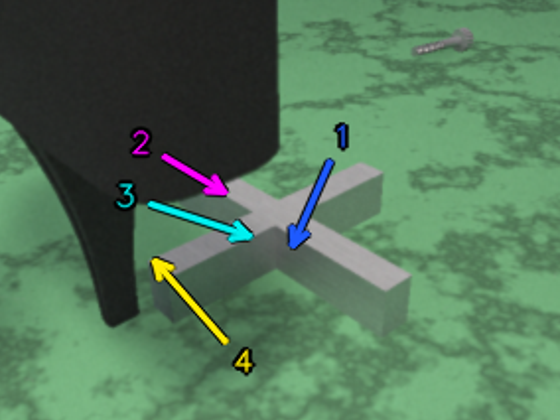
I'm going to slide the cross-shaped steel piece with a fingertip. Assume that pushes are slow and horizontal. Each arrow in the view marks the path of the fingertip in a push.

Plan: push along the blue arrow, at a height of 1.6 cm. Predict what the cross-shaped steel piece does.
It slides, and turns clockwise by about 15° (seen from above).
